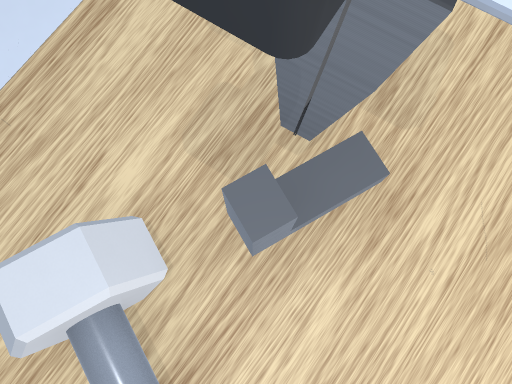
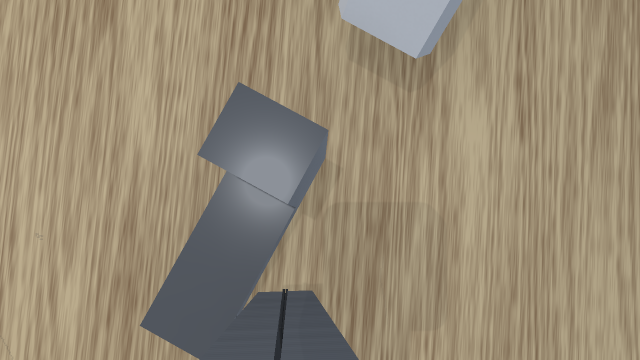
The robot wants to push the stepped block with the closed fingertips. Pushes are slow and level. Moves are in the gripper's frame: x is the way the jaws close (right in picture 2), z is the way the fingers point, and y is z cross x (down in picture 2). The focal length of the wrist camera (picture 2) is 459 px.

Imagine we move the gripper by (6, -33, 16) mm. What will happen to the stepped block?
It slides, and turns counterclockwise by about 20° (seen from above).
